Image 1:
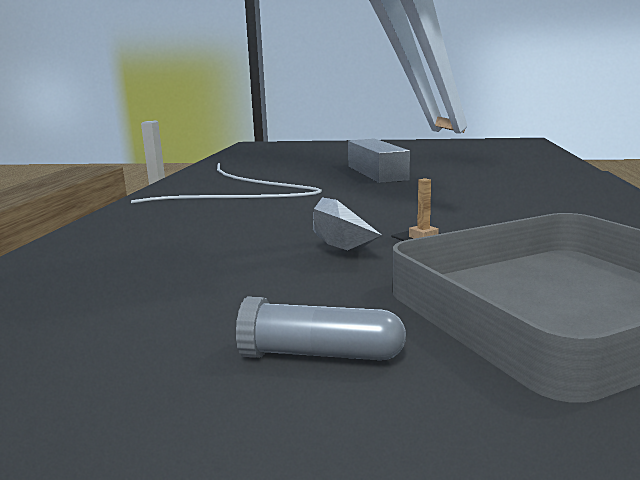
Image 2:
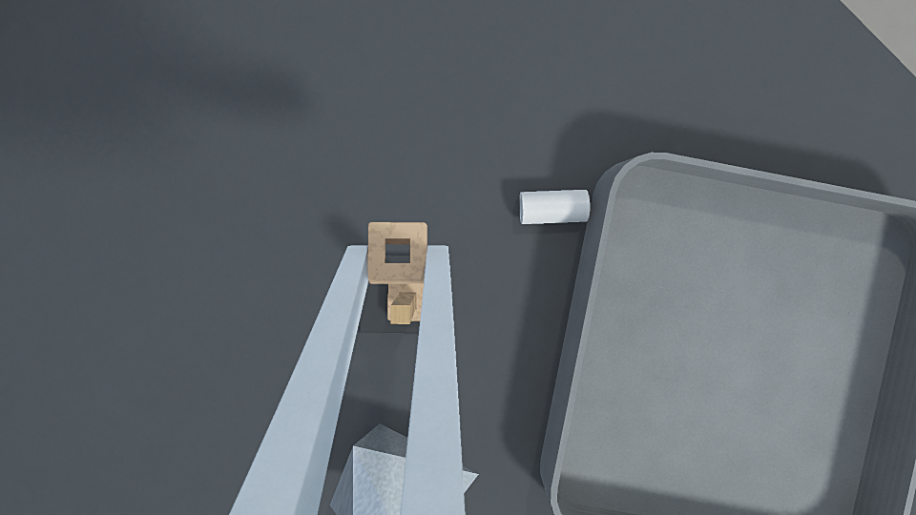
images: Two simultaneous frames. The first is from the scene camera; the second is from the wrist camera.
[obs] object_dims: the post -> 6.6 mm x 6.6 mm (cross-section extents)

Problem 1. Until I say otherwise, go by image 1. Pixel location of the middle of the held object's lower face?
[449, 129]
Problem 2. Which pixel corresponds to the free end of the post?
[424, 179]
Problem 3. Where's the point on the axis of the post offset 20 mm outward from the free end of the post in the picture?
[425, 152]
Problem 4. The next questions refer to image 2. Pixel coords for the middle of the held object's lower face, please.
[397, 256]
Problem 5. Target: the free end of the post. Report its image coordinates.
[400, 314]
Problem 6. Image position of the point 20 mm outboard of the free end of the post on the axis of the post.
[395, 323]
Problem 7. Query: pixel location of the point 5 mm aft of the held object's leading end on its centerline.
[397, 252]
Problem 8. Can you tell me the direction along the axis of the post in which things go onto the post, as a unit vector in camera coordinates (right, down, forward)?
[-0.02, -0.05, 1.00]
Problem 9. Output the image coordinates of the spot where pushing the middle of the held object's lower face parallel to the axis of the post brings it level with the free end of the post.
[406, 250]
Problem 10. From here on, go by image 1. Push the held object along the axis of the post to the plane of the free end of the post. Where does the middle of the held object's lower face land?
[447, 175]
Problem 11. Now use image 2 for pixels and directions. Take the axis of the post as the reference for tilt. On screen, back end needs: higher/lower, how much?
Lower, 15°
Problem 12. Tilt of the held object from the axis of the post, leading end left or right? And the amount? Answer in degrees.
5° left
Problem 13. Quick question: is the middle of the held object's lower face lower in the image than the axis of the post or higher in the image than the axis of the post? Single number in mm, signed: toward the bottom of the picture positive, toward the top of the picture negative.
-22
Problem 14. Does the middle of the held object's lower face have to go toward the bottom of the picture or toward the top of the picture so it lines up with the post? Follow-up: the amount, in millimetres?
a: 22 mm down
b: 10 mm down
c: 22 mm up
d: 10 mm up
a
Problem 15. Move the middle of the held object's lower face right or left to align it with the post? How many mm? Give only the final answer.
2 mm left
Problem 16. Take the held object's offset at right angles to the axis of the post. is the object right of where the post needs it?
yes
